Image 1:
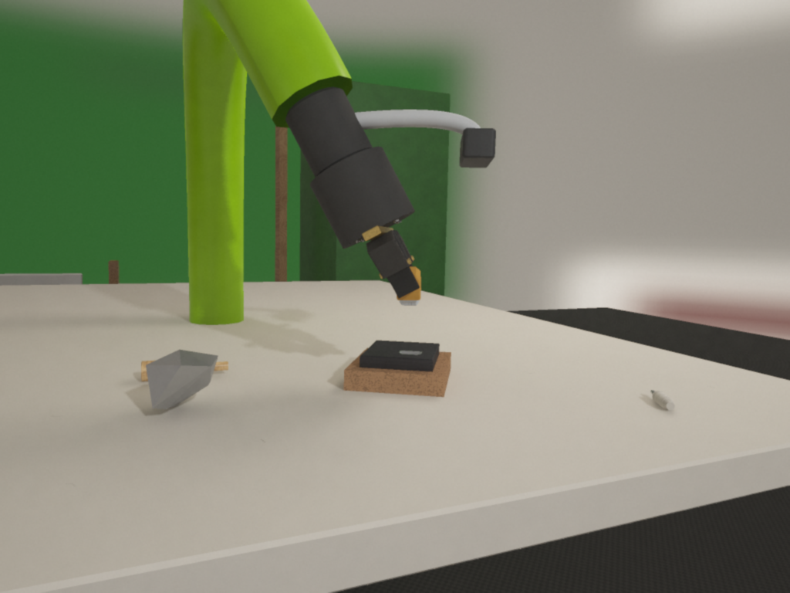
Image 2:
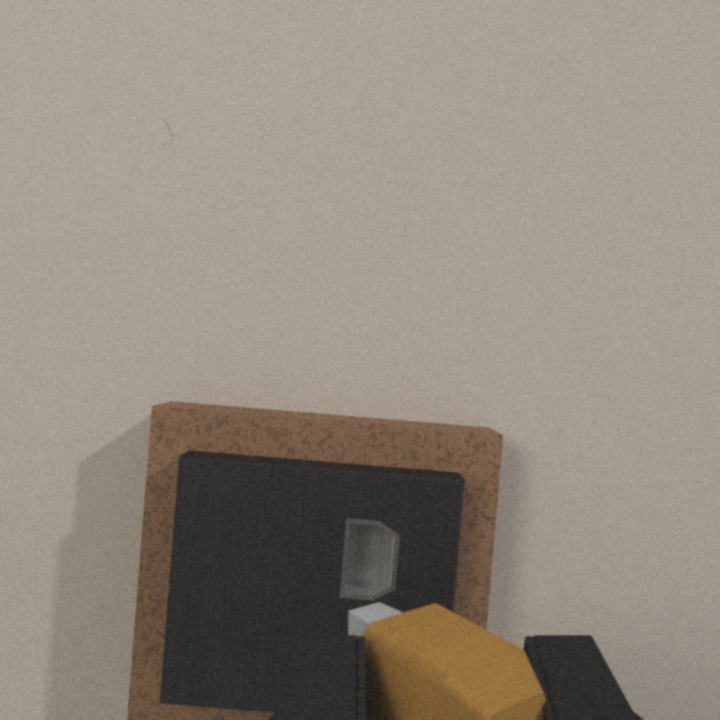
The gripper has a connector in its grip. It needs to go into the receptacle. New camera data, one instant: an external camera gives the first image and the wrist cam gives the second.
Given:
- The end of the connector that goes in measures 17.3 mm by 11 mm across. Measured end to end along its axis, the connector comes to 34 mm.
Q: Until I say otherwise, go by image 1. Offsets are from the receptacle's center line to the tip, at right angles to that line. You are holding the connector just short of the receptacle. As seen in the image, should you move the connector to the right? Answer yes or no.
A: Yes

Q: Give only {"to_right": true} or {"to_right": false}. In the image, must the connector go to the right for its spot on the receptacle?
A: {"to_right": true}

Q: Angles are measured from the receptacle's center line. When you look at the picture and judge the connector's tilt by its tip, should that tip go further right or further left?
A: The tip should go further left.

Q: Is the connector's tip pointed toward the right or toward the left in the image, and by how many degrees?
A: Toward the right, 3°

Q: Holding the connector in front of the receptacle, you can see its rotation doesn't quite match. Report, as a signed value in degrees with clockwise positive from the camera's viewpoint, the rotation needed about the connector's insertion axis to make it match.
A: +5 degrees

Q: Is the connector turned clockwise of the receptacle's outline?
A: No.

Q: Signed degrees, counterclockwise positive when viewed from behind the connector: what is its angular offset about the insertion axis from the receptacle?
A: +5

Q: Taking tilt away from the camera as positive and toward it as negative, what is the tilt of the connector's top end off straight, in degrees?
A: -34°
